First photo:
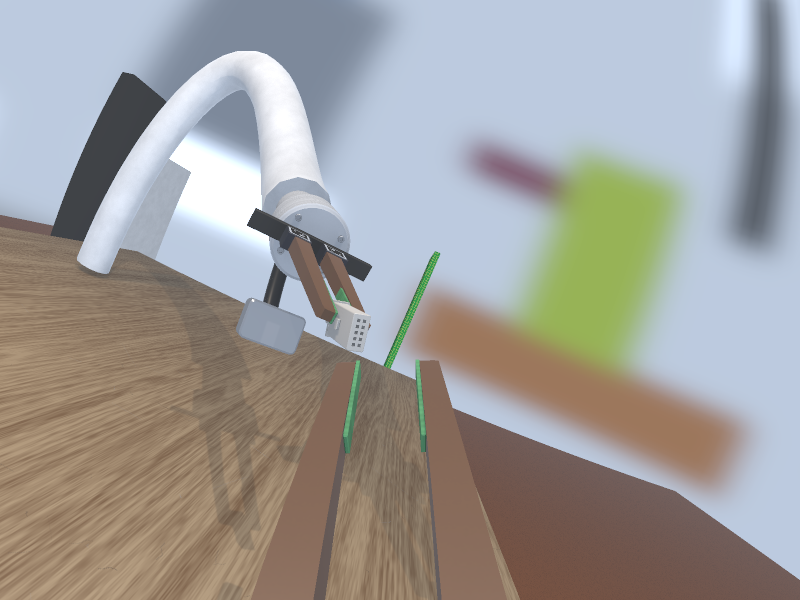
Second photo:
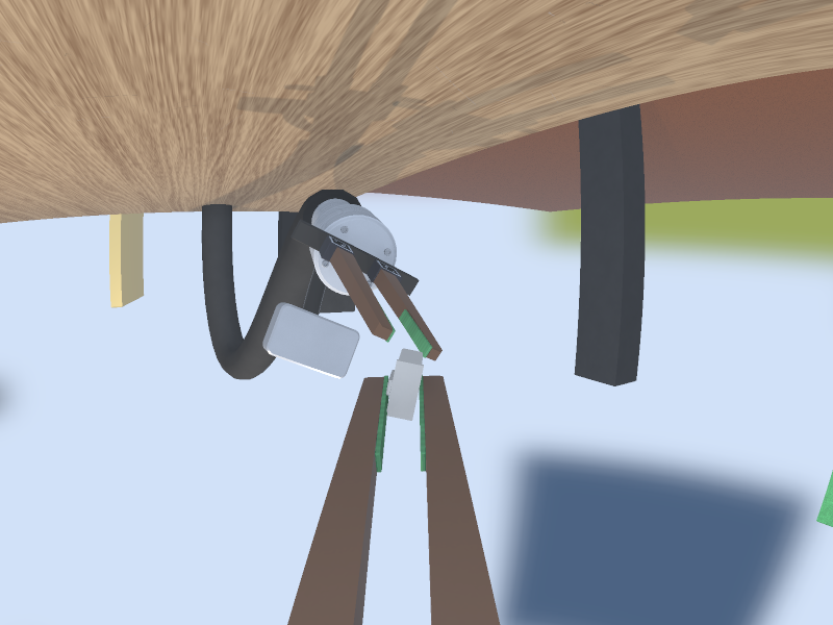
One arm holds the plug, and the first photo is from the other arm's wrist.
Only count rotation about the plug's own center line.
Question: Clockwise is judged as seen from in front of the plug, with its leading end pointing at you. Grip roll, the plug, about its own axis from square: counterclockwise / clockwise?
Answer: counterclockwise

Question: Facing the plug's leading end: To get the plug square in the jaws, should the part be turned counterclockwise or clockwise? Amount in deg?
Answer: clockwise, 13°
